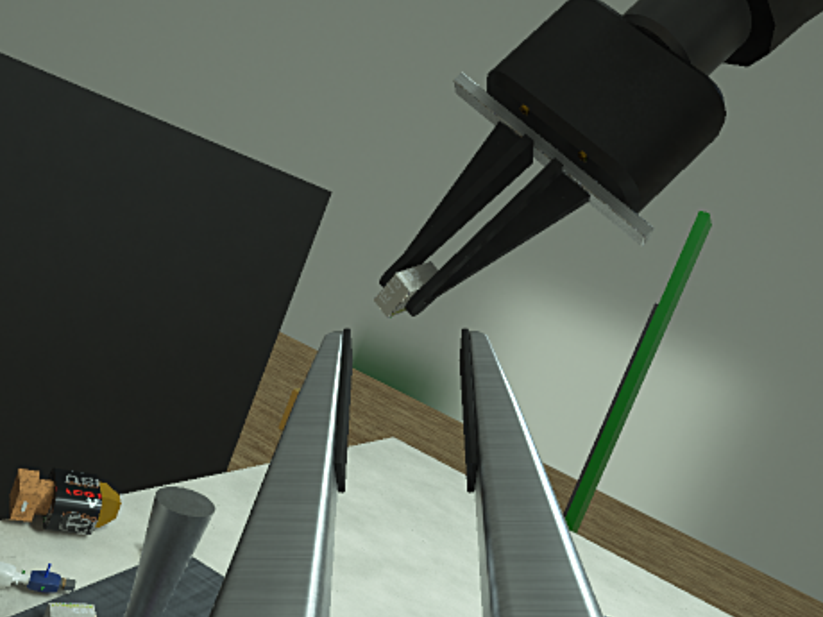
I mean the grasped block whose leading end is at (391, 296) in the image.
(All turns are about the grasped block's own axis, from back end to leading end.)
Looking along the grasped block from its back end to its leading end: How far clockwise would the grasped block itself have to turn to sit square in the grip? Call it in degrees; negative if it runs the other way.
9

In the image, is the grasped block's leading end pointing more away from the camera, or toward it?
toward

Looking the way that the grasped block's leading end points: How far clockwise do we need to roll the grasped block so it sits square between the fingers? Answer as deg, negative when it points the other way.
9
